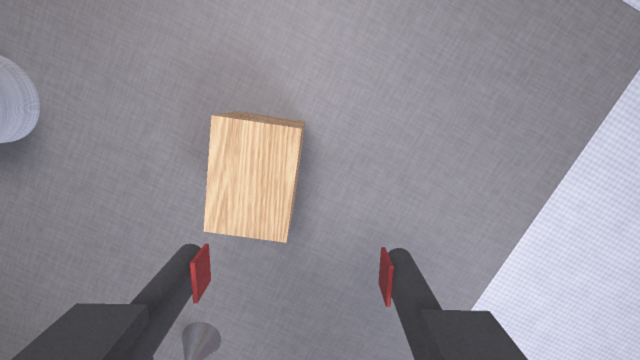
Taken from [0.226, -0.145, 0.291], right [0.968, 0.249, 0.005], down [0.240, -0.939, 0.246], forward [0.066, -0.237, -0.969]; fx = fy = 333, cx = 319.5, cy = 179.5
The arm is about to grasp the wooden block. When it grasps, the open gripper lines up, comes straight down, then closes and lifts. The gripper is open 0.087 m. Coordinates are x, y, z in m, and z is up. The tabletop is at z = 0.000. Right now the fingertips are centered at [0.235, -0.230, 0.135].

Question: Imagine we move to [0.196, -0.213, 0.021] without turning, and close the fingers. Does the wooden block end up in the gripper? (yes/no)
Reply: yes

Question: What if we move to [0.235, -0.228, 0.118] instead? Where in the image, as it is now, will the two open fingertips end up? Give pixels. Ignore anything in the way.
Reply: [220, 244] and [374, 247]

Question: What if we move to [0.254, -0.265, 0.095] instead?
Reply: [249, 285] and [380, 288]
